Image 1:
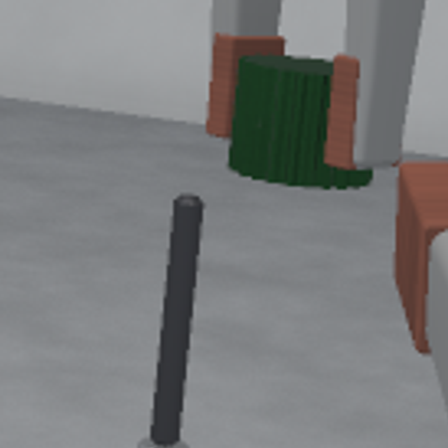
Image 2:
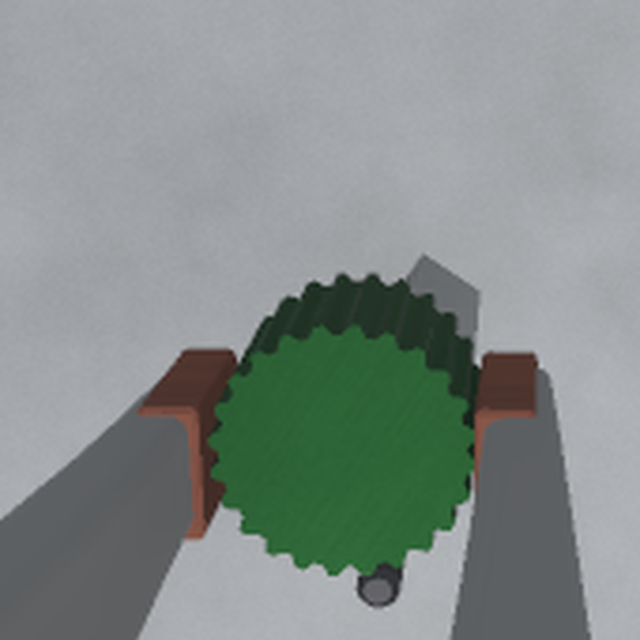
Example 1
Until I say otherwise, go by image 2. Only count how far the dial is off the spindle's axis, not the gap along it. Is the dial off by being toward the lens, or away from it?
Toward the lens, 27.0 mm.
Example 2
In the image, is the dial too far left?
Yes
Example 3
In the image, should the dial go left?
No
